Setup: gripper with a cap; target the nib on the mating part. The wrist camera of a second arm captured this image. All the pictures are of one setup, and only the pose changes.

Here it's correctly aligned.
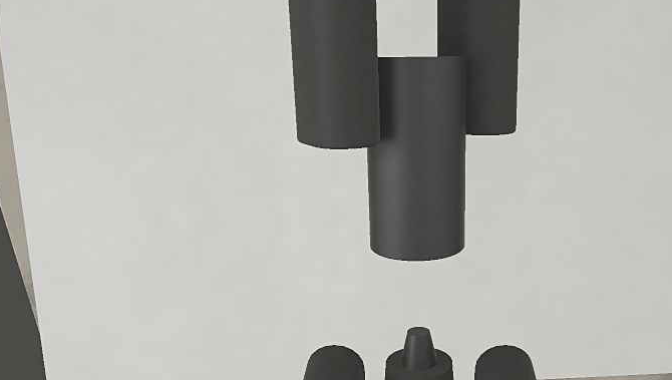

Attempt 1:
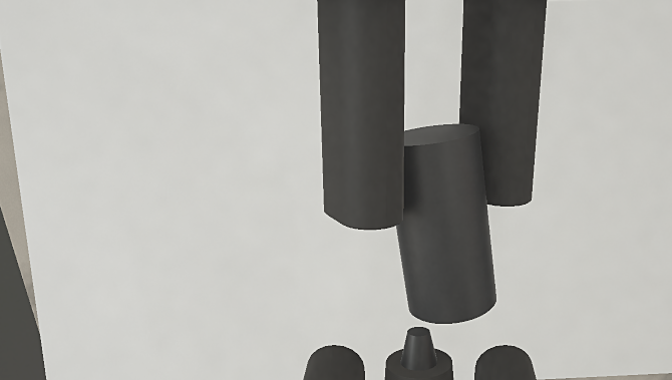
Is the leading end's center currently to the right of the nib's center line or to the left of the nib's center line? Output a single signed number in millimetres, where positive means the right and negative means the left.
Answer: 6.9

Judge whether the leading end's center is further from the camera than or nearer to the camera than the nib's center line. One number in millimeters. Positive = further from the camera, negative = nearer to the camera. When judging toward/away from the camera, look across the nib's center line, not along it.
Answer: 4.8

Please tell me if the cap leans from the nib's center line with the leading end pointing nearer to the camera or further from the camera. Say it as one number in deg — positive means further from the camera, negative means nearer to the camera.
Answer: 4

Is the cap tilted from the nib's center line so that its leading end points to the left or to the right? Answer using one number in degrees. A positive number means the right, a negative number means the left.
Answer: 7
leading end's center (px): (452, 303)
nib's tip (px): (418, 331)

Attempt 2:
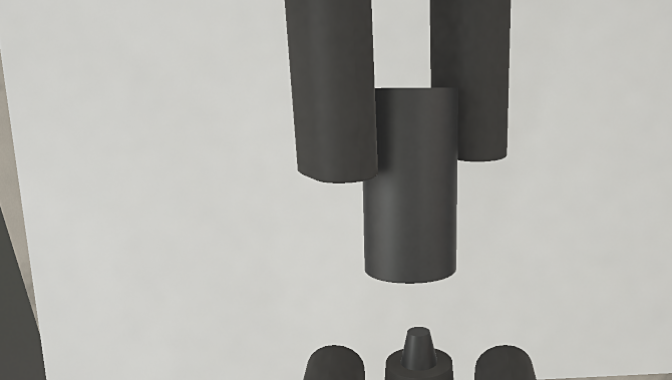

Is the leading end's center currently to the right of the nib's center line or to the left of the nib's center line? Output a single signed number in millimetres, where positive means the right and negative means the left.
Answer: -1.4

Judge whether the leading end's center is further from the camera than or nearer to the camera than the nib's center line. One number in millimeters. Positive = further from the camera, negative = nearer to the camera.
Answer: 2.3

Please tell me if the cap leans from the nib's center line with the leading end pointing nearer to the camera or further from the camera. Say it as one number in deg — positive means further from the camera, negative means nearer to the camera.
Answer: -3

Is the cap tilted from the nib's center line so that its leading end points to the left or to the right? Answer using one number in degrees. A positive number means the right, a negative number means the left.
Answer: -1
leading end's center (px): (410, 270)
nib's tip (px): (418, 331)

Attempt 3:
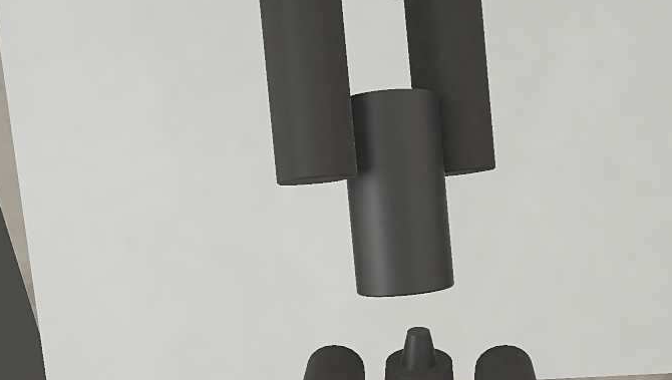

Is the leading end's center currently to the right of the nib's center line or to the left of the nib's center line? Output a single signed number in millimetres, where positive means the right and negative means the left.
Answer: -2.4

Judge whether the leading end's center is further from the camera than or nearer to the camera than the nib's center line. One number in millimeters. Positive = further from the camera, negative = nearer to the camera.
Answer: -6.1

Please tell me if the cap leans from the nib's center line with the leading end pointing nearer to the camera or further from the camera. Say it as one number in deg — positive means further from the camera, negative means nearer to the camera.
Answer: -14

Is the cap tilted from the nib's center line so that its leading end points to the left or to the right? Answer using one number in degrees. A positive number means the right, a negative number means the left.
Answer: 4
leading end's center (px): (405, 289)
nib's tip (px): (418, 331)

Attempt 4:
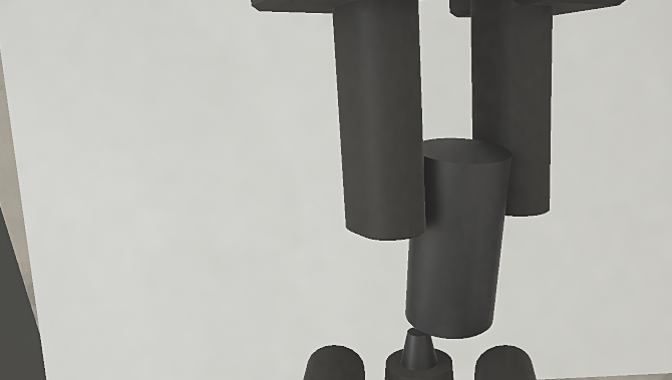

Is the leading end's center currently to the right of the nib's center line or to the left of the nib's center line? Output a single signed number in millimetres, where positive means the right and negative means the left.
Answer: 6.2

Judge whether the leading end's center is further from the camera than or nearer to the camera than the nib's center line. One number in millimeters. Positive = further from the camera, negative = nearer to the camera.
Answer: 4.6

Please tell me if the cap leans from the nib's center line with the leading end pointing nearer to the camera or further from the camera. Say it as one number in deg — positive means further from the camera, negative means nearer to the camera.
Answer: 7

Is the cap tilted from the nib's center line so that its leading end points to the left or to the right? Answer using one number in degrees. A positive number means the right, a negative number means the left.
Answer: -4
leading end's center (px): (449, 316)
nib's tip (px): (418, 331)
